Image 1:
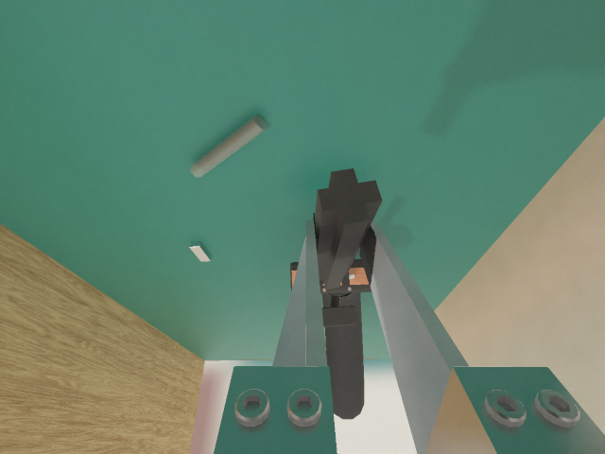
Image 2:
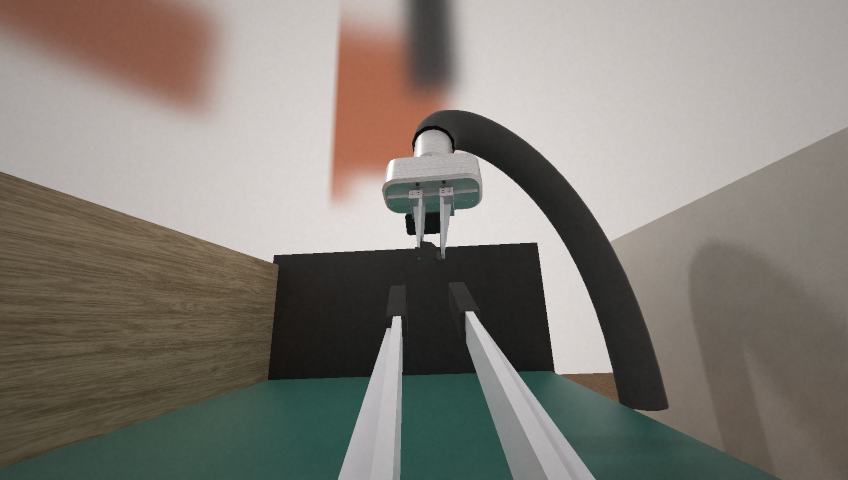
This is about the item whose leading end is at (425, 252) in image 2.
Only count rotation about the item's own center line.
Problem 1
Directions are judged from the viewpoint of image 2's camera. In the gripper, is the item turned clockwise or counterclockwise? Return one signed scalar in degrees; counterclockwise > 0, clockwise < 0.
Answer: -11
